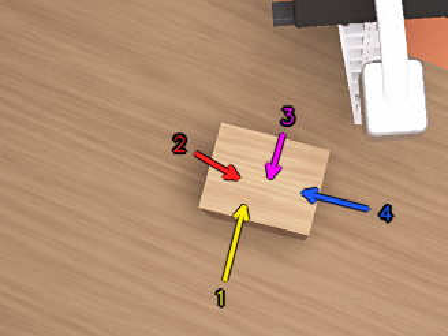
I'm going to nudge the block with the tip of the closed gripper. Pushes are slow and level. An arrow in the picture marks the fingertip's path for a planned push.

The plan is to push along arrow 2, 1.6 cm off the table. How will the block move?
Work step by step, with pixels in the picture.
The push goes from [196, 153] to [237, 177].
In the picture, it goes mostly right.
The center of mass is at [265, 186]. Projected to the push's height, it's at [266, 190].
The push's line passes through the center of mass.
Pushing right, through the center of mass, slides it with almost no turn.
Answer: It slides along with almost no turn.
